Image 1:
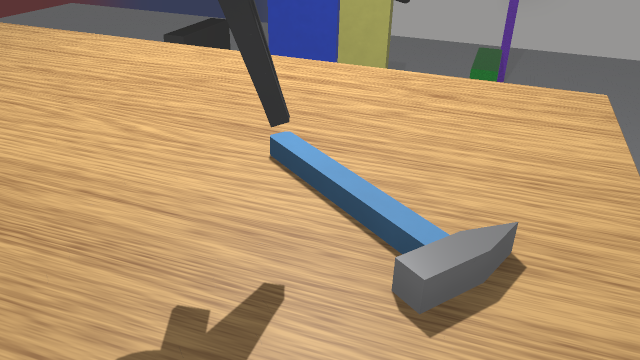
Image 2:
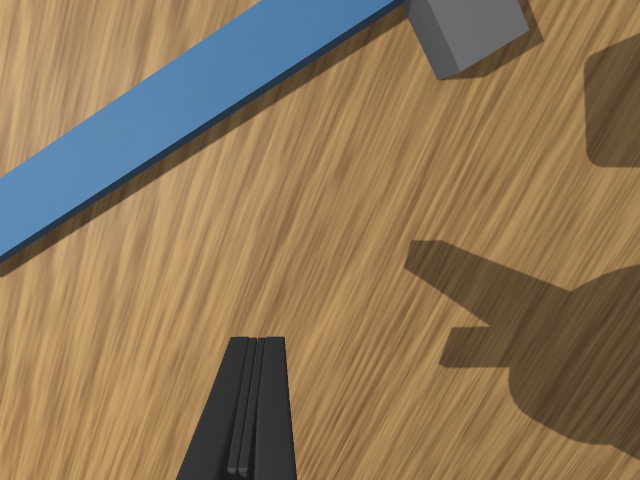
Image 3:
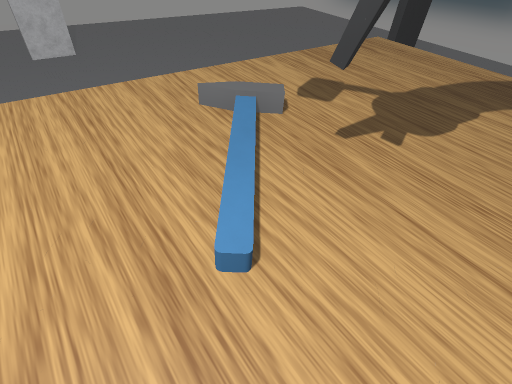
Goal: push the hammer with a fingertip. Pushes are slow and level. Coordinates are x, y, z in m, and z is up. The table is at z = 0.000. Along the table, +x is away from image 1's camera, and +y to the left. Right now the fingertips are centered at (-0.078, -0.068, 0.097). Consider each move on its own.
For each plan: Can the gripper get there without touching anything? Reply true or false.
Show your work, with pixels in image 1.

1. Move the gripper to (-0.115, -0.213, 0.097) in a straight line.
Path of the gripper's tip: (280, 121) to (498, 147)
Height above the table: 0.097 m to 0.097 m
Nothing is in the way.
Answer: true

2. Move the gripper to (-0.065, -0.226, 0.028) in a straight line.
Path of the gripper's tip: (280, 121) to (481, 200)
Height above the table: 0.097 m to 0.028 m
Nothing is in the way.
Answer: true

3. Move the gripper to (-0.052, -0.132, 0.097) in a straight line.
Path of the gripper's tip: (280, 121) to (367, 110)
Height above the table: 0.097 m to 0.097 m
Nothing is in the way.
Answer: true
